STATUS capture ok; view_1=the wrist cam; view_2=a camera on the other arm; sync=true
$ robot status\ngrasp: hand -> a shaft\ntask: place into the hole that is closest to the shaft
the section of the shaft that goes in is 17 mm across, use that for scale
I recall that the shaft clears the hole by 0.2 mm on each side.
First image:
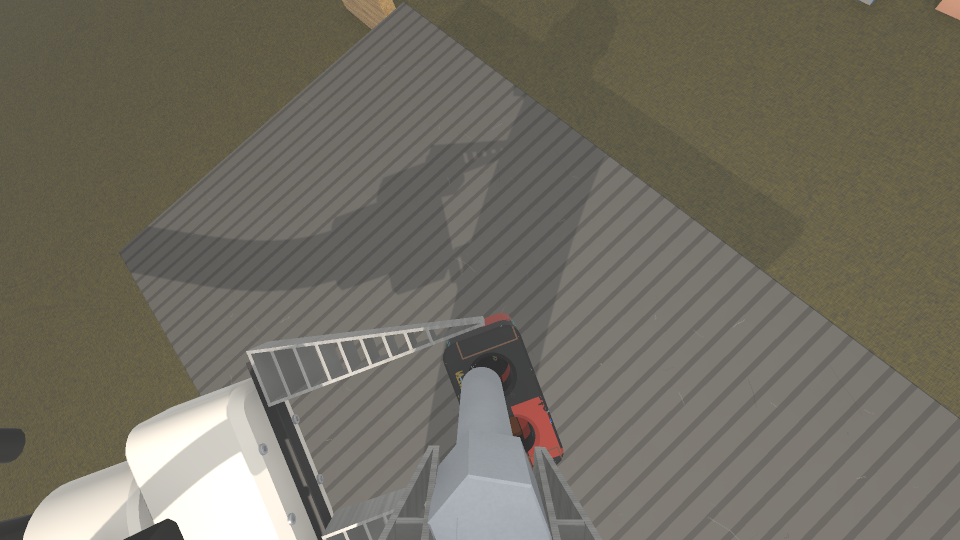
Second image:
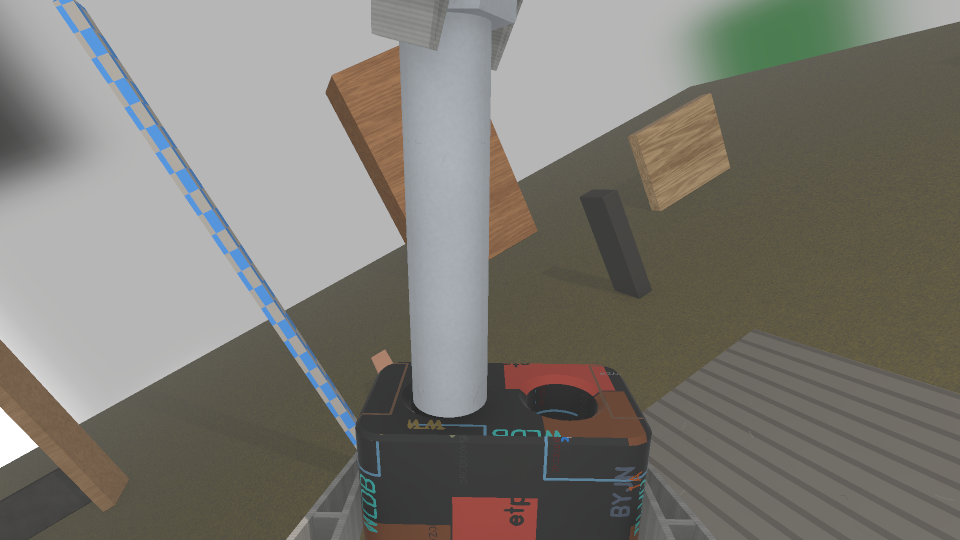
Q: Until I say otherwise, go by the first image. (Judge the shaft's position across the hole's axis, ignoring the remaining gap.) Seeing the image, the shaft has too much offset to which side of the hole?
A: The left
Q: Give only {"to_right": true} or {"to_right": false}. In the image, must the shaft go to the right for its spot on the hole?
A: {"to_right": true}
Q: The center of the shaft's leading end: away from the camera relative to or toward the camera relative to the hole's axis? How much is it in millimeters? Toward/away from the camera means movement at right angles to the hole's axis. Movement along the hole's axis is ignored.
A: away, 3.0 mm
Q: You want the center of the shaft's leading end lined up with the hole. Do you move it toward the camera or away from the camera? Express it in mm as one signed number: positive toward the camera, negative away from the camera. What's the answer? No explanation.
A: 3.0
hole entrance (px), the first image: (492, 376)
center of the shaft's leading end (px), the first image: (481, 387)
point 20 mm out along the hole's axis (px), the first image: (494, 390)
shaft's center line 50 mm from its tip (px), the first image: (484, 433)
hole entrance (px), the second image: (445, 393)
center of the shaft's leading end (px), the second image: (450, 396)
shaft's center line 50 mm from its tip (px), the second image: (447, 175)
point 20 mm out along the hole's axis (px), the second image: (443, 317)
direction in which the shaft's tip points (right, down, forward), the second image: [0.00, 0.96, 0.29]
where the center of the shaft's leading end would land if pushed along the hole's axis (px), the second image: (450, 406)
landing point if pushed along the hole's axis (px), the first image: (481, 385)
